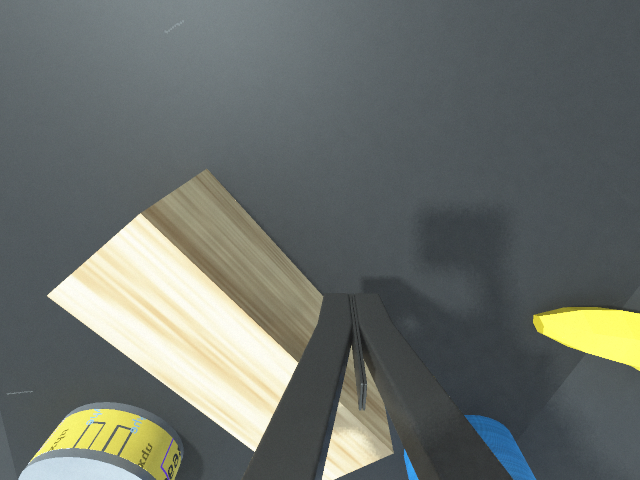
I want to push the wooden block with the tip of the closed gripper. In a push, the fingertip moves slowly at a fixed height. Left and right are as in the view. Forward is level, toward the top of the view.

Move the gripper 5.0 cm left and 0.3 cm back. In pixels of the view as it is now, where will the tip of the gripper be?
[214, 309]

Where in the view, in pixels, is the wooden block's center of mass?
[257, 332]

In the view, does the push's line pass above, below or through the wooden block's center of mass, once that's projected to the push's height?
Above it

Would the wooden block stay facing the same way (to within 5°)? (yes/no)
no

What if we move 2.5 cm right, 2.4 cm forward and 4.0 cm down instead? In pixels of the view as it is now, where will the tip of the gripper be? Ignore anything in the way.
[403, 206]

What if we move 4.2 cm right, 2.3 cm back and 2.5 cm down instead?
[436, 312]

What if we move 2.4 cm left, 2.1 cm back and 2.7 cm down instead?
[292, 306]

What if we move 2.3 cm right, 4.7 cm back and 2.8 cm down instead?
[389, 346]
